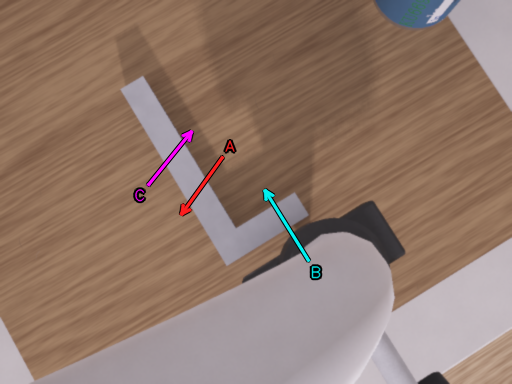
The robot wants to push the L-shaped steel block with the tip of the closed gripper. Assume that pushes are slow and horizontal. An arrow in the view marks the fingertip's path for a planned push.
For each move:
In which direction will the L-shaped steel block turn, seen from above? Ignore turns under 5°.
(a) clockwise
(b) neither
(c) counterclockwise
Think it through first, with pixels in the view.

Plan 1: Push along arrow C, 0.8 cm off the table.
Center of mass: (207, 183)
Path: (148, 184) to (191, 131)
Looking along the push, its line passes 3.8 cm left of the center of mass.
Pushing on the left turns it clockwise.
Answer: a
